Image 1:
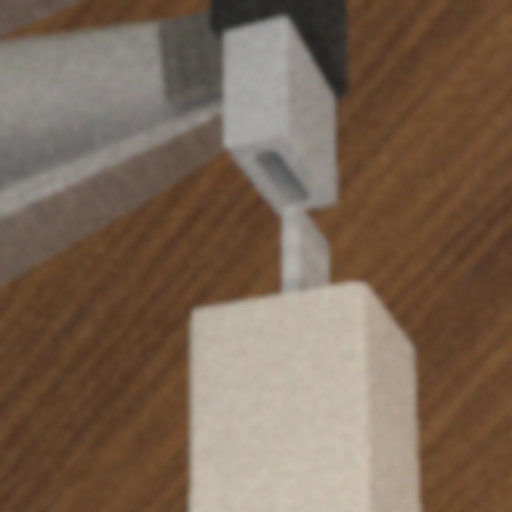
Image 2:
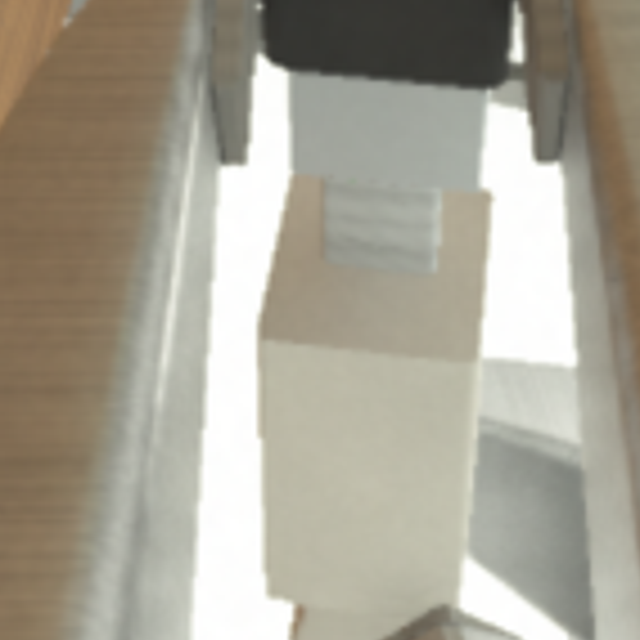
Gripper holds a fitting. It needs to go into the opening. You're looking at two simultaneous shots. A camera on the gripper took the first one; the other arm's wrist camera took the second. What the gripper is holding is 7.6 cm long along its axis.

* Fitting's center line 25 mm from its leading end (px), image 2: (377, 354)
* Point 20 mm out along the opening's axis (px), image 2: (387, 306)
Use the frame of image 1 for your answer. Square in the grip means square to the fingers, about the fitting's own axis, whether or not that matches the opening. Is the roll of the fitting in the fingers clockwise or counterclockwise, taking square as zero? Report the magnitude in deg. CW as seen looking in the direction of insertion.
21° counterclockwise
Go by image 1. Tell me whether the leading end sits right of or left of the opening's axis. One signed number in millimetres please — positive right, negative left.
2.4
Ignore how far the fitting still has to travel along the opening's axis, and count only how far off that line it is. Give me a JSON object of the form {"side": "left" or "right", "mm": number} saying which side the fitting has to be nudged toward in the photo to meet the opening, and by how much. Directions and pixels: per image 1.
{"side": "left", "mm": 2.4}
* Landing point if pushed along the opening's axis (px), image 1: (305, 177)
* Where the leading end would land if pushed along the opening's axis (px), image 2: (382, 128)
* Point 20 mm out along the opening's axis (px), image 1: (284, 362)
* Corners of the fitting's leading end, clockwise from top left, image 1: (280, 208), (298, 205), (329, 245), (312, 248)
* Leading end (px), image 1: (305, 227)
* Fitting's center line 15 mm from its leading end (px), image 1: (308, 367)
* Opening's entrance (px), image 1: (282, 177)
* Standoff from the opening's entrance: 5.5 mm
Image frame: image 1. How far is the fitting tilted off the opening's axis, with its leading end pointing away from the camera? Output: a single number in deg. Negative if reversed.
-1
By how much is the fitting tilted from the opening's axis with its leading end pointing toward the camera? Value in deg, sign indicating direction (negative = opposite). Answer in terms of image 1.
1
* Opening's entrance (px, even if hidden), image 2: (389, 151)
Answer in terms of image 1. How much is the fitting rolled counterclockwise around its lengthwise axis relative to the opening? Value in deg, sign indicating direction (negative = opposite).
0
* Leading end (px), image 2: (381, 174)
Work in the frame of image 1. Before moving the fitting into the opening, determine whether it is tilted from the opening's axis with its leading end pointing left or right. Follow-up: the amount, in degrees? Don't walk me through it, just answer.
0°
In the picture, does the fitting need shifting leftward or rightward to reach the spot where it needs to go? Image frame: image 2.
It needs shifting rightward.
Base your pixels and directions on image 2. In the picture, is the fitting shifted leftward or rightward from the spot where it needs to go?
It's shifted leftward.
